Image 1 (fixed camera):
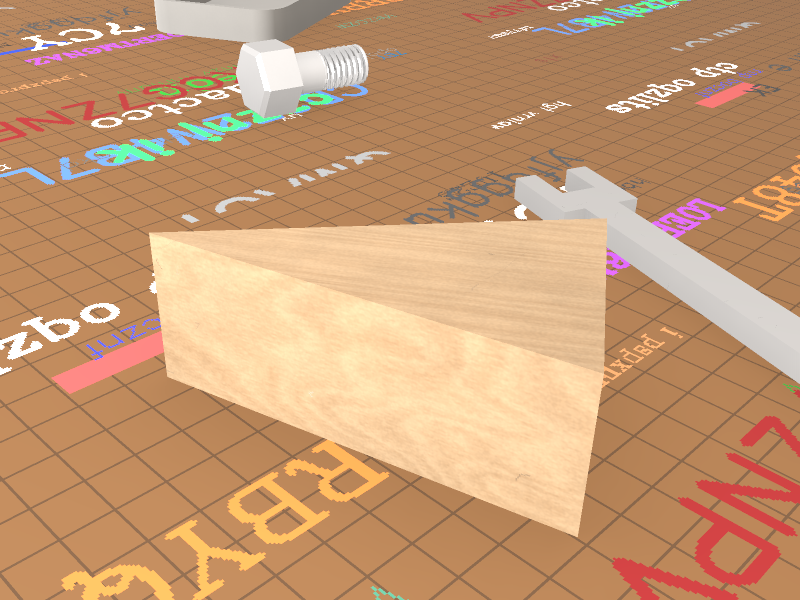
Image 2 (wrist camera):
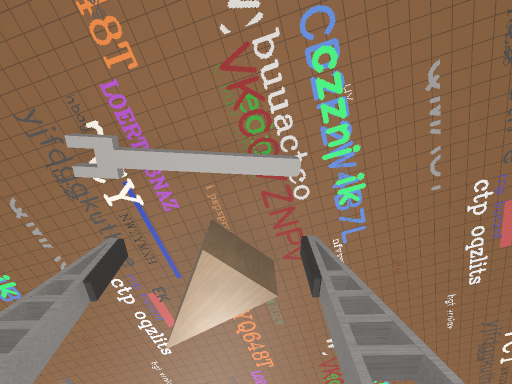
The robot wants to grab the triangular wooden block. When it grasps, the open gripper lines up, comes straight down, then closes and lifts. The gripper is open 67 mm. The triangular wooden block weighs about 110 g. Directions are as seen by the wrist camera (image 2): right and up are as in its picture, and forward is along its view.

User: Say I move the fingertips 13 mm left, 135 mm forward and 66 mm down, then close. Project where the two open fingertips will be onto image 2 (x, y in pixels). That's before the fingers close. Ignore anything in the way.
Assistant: (188, 286) and (260, 285)

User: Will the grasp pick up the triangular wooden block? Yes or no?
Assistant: No
